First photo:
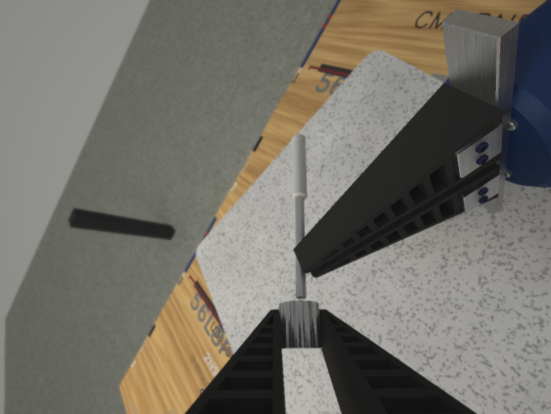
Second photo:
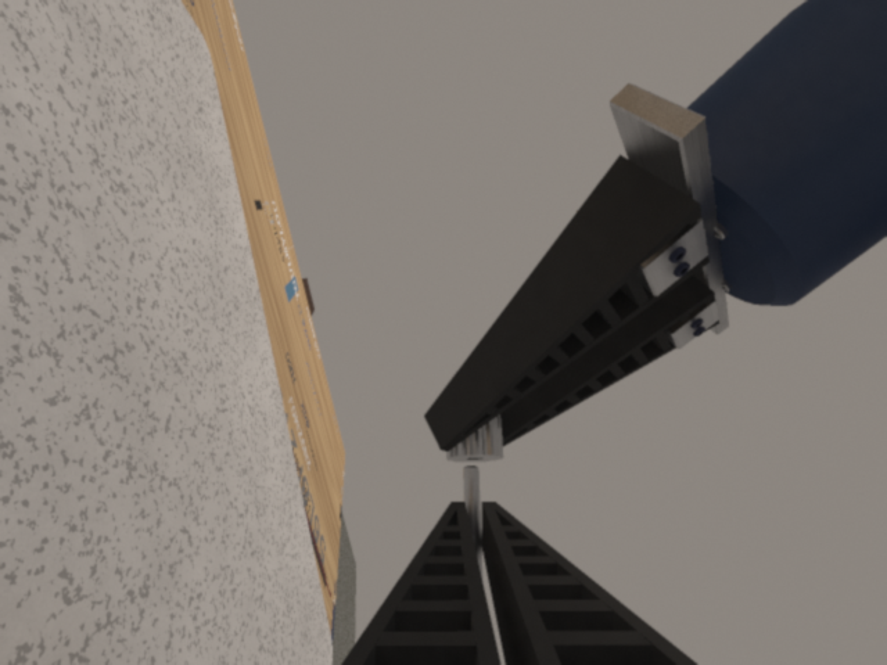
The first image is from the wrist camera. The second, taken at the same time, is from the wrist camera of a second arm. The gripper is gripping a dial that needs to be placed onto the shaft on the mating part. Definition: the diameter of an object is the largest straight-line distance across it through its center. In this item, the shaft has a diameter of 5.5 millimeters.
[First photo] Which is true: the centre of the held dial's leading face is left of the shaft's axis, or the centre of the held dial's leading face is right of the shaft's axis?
Left

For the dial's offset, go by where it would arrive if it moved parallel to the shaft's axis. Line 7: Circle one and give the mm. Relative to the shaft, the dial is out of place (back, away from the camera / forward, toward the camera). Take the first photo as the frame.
Forward, toward the camera, 1.0 mm

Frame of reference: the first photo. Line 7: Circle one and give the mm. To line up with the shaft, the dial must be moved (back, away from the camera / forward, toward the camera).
Back, away from the camera, 1.0 mm

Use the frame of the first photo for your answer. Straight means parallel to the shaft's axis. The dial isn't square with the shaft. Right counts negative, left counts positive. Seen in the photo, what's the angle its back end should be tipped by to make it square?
2°

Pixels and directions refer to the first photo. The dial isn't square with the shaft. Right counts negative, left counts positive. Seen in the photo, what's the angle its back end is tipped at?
-2°
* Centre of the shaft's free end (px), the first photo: [301, 298]
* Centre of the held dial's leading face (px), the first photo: [298, 304]
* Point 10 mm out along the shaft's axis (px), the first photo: [301, 320]
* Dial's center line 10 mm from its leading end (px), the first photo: [299, 325]
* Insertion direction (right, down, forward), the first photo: [0.03, -0.86, 0.50]
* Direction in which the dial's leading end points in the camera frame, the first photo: [-0.01, -0.86, 0.51]
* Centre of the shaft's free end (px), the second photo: [470, 466]
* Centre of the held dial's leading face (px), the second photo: [474, 458]
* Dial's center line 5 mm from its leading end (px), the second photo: [474, 444]
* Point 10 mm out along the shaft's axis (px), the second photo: [470, 437]
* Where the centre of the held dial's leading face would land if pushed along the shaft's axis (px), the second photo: [475, 466]
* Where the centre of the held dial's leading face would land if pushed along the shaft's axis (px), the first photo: [298, 298]
